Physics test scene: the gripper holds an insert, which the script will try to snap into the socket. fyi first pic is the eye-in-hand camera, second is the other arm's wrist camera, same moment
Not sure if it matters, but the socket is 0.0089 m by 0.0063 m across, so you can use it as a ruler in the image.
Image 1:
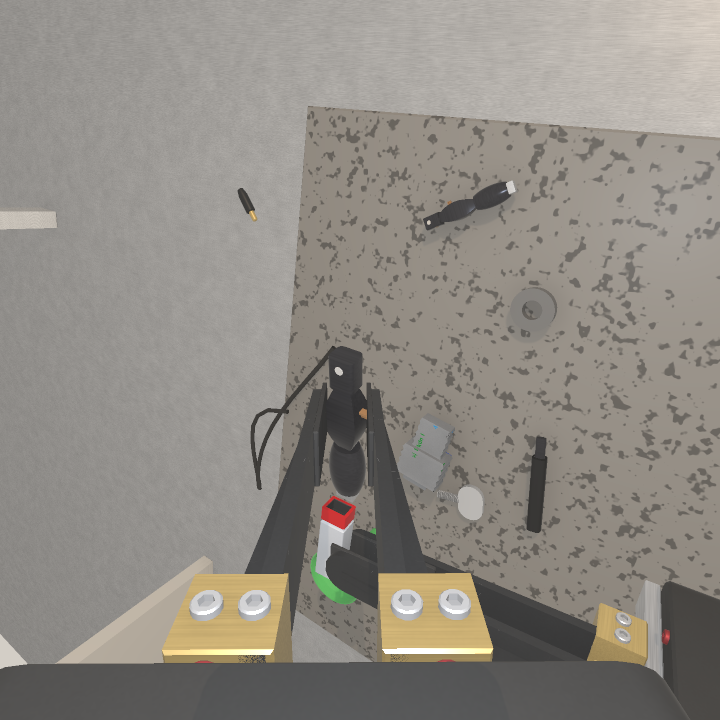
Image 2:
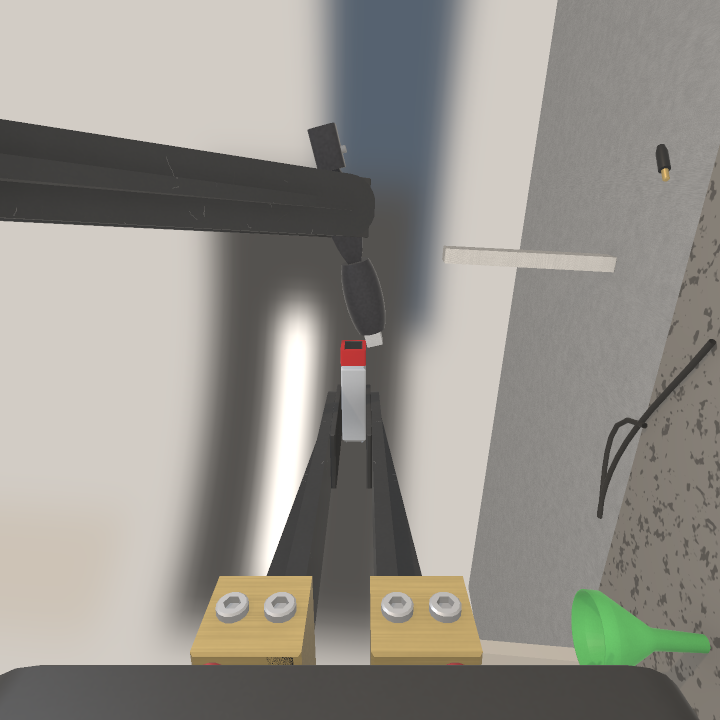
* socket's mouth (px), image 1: (339, 506)
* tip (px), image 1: (347, 494)
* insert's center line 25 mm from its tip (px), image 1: (347, 456)
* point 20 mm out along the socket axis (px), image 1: (343, 469)
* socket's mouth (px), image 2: (353, 345)
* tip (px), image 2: (375, 342)
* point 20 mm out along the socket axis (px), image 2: (352, 294)
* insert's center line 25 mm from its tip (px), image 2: (359, 280)
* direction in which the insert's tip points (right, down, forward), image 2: [0.24, 0.91, 0.35]
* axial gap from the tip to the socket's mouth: 0.8 mm
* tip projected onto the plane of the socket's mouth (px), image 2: (375, 344)
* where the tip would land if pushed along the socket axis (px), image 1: (347, 496)
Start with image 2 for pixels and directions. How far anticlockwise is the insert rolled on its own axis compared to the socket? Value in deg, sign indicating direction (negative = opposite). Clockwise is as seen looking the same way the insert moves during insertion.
-1
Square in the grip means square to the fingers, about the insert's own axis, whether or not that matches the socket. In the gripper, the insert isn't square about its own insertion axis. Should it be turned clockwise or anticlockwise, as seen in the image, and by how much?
anticlockwise, 31°
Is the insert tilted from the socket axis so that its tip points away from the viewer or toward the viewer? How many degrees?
0°
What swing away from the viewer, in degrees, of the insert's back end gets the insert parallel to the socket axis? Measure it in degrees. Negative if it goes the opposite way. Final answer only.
0
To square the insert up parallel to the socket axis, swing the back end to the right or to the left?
right
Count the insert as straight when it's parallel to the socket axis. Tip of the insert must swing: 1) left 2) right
1
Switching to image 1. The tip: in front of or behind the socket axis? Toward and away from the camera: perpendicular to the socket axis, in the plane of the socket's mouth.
behind
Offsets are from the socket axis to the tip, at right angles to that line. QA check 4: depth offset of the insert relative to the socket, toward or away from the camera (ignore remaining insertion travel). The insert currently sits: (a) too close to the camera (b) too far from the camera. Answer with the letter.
b
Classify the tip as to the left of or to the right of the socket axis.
right
